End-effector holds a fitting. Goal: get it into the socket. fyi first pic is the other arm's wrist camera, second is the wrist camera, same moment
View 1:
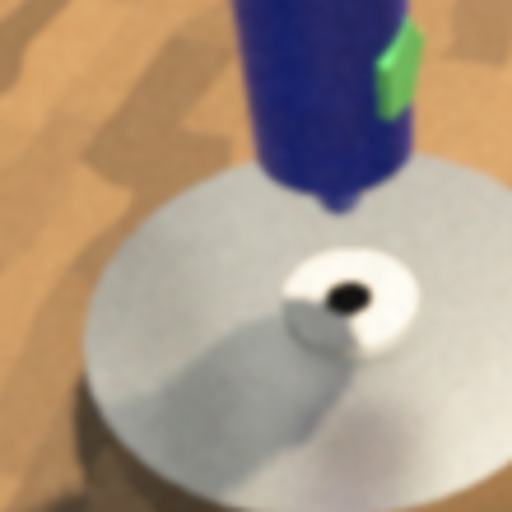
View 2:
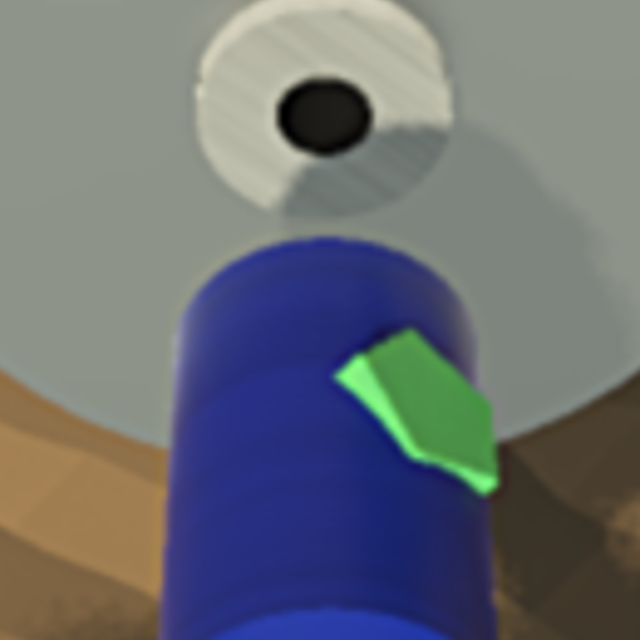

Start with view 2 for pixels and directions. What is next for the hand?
It's lined up and straight, so push it straight in.
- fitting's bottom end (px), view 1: (339, 201)
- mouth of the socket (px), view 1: (349, 297)
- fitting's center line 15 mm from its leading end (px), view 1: (330, 101)
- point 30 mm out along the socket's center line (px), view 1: (331, 112)
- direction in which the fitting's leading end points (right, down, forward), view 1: [0.03, 0.59, 0.80]
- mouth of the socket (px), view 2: (324, 116)
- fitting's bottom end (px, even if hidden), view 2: (325, 267)
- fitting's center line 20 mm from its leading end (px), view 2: (327, 477)
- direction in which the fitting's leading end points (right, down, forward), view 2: [-0.01, -0.69, 0.72]
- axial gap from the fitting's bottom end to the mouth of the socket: 16.6 mm
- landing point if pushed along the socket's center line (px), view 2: (324, 116)
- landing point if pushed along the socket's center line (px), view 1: (349, 297)
